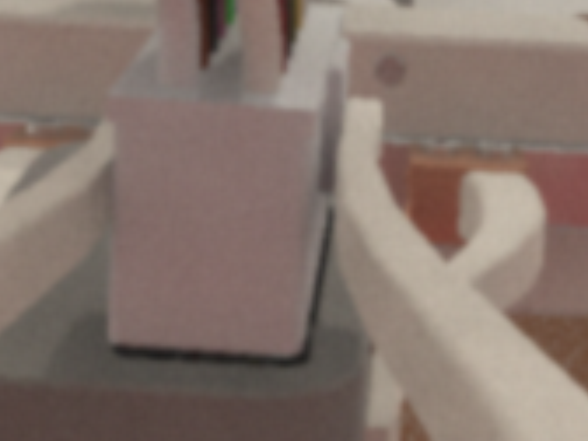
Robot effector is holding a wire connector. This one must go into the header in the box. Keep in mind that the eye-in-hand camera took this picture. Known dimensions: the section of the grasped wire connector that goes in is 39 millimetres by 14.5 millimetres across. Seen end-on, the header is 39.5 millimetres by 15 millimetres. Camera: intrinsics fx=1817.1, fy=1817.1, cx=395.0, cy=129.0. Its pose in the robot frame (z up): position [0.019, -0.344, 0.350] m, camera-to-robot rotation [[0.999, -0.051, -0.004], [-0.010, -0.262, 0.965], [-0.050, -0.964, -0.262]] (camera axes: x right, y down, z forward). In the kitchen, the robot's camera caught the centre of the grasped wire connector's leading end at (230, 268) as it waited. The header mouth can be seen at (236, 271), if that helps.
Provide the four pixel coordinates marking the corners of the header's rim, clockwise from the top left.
(179, 196), (336, 204), (309, 368), (108, 357)
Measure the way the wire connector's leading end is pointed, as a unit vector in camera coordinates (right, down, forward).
[-0.07, 0.97, 0.25]
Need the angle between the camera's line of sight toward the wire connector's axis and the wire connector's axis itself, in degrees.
71.1°
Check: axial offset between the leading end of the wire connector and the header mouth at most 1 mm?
Yes
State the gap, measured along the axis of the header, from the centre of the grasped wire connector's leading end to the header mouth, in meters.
0.001 m
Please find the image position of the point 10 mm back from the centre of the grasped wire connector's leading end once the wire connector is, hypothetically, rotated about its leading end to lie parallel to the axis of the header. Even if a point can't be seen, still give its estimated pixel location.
(233, 154)
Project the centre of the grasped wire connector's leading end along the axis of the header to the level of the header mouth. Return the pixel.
(230, 276)
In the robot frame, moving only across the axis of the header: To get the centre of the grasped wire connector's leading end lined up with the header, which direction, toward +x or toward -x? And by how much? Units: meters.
0.000 m
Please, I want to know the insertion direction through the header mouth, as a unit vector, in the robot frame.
[-0.10, 0.01, -0.99]
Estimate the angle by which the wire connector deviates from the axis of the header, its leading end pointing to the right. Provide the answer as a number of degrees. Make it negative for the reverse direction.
-1.1
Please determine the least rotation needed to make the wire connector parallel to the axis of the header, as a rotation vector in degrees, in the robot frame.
[1, -1, 0]
